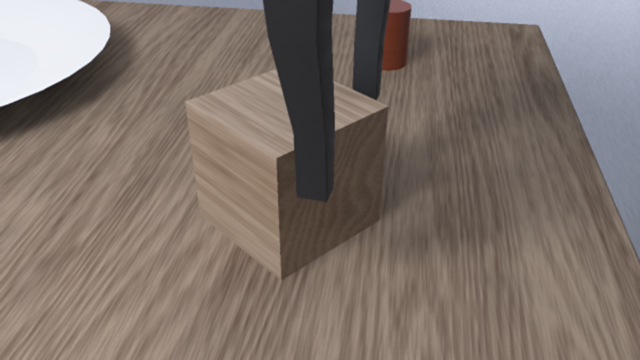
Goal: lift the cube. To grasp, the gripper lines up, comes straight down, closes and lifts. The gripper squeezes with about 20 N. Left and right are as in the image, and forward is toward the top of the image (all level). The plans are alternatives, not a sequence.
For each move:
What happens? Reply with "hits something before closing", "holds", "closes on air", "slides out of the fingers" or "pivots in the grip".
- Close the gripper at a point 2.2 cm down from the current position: slides out of the fingers
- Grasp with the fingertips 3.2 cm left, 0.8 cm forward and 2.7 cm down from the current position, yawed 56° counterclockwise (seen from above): holds
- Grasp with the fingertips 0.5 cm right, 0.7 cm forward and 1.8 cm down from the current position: slides out of the fingers
